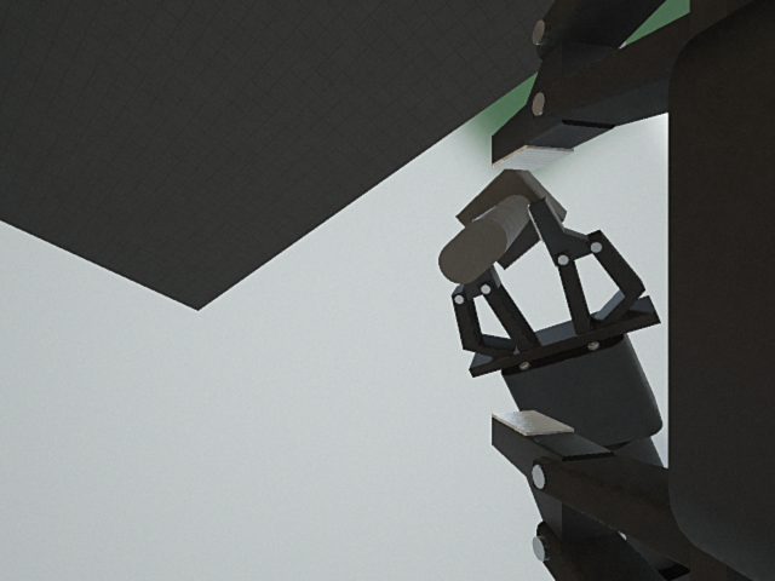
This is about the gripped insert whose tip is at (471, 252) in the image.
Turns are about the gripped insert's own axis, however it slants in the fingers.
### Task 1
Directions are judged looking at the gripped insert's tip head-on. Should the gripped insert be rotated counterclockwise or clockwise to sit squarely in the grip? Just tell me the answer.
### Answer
clockwise
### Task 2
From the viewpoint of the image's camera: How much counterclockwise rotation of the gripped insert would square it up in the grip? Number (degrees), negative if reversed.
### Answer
-18.5
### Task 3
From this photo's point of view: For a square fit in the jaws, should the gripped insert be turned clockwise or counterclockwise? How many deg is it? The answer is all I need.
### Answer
clockwise, 18.5 degrees
